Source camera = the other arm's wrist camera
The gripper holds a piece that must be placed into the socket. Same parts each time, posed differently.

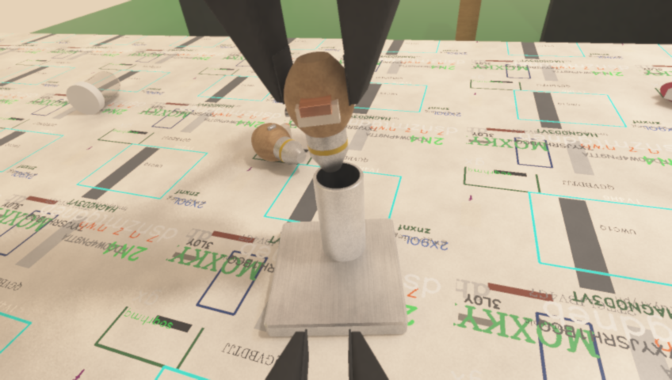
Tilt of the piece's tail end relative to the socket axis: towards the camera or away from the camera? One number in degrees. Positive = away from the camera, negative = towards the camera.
+2

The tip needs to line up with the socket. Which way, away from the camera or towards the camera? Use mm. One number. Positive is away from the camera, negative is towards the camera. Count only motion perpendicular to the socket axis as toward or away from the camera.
-3.5

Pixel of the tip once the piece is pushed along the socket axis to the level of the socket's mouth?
x=332, y=171

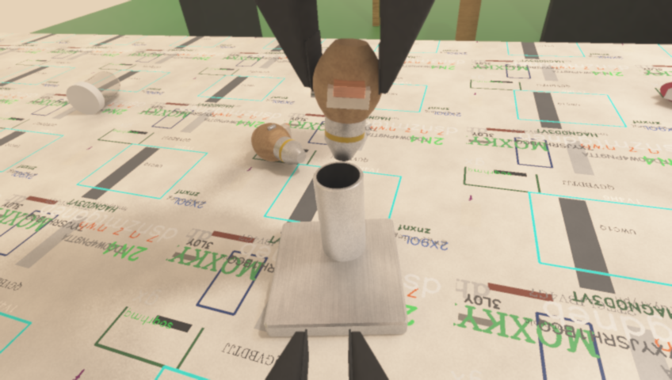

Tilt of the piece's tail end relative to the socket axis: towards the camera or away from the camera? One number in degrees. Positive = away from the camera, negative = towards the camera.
+4

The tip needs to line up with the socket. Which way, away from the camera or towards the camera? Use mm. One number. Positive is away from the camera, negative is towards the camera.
-6.2

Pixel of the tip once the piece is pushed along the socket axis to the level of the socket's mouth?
x=343, y=166

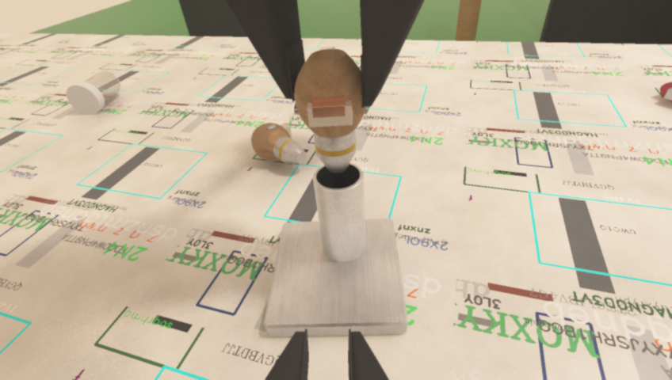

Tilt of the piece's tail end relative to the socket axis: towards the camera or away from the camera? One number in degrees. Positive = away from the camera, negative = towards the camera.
0

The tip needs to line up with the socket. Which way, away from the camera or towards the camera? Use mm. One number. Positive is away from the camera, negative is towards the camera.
0.0

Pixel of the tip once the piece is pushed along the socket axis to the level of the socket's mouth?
x=338, y=175

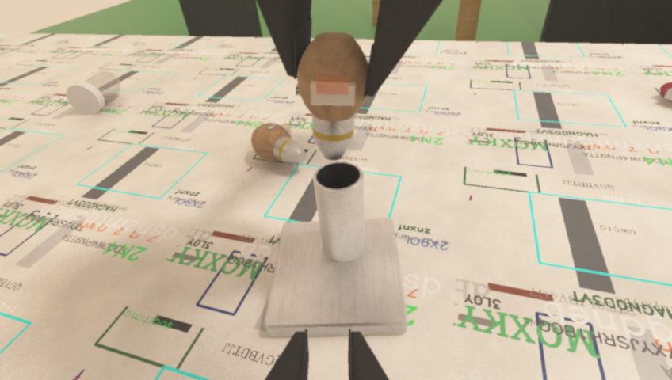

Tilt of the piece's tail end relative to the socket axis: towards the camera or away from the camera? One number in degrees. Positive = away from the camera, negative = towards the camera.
+4

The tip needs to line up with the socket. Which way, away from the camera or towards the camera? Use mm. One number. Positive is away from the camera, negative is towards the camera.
-2.4

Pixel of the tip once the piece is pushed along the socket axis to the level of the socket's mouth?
x=334, y=172

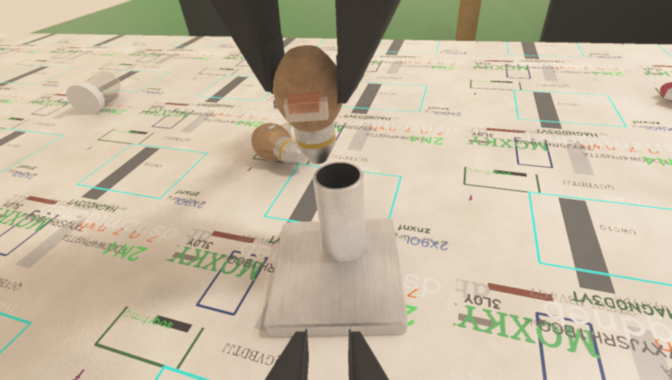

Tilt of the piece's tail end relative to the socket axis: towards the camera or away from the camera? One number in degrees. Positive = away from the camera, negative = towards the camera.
-3

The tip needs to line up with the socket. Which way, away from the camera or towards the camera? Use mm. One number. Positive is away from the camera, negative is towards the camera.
-8.3

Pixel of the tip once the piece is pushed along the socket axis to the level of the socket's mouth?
x=319, y=166

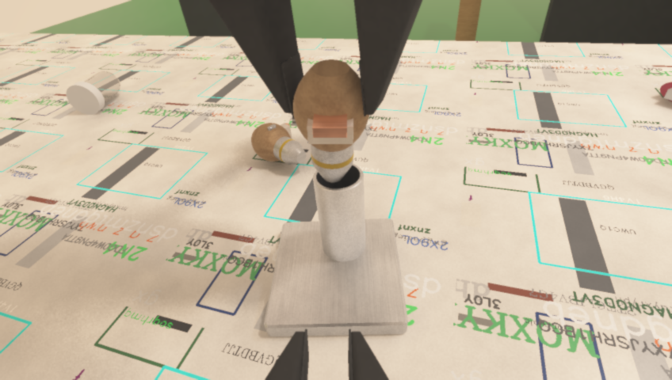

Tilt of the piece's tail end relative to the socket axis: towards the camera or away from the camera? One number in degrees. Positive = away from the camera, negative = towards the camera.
-6

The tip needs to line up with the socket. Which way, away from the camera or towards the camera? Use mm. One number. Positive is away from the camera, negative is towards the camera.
+4.5

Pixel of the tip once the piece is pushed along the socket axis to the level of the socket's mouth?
x=333, y=181

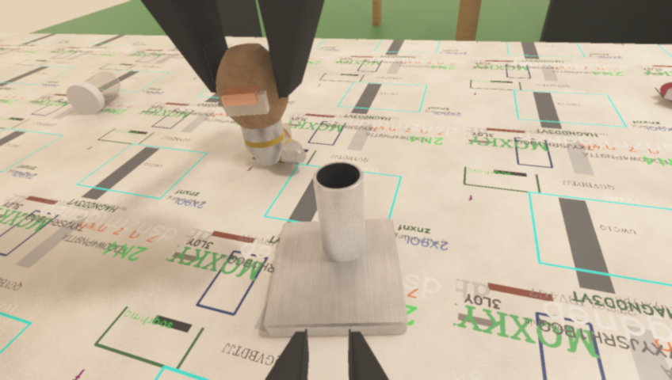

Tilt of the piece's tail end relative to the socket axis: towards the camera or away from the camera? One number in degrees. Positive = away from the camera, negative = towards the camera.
+3

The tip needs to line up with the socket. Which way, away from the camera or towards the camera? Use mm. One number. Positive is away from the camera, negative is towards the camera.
-9.6

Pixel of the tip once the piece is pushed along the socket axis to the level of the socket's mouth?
x=272, y=172

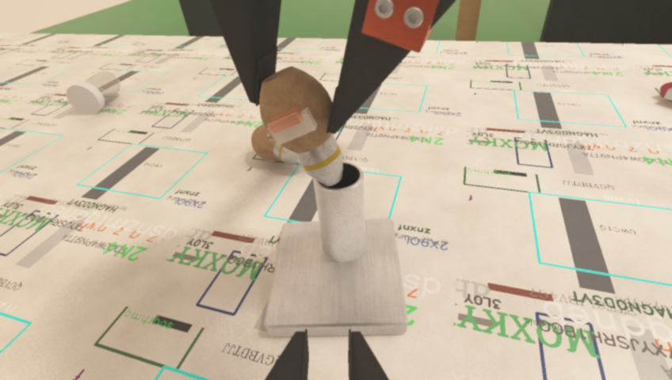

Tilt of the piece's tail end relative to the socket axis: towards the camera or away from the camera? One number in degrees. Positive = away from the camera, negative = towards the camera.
+9

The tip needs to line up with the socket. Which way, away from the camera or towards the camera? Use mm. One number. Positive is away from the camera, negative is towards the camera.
+5.5

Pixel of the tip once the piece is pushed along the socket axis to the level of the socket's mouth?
x=333, y=183
